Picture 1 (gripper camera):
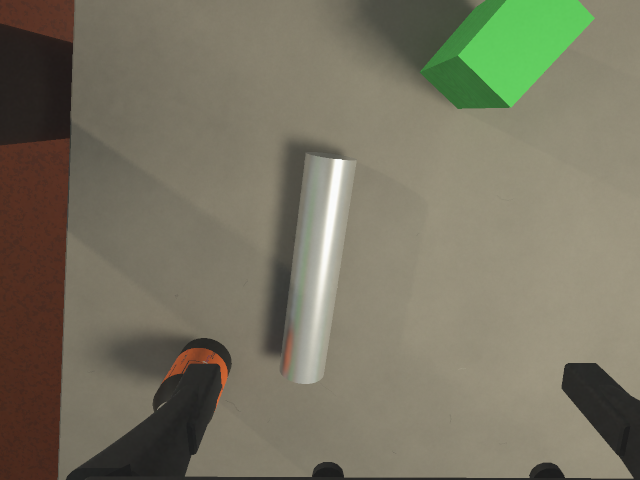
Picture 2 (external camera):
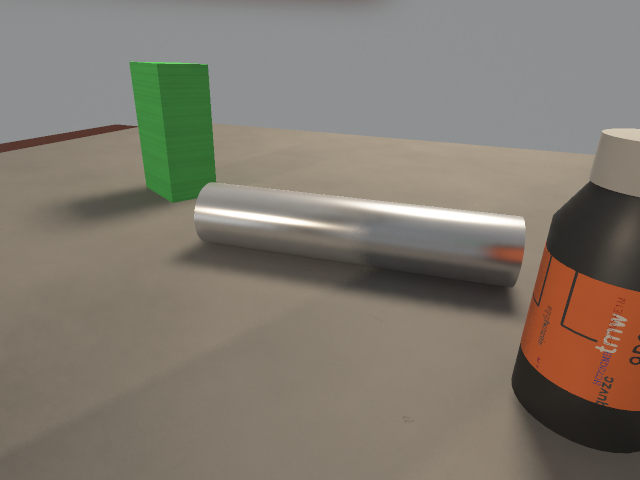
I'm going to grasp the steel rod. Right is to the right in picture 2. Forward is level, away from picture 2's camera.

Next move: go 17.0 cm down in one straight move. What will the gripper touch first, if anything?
Nothing
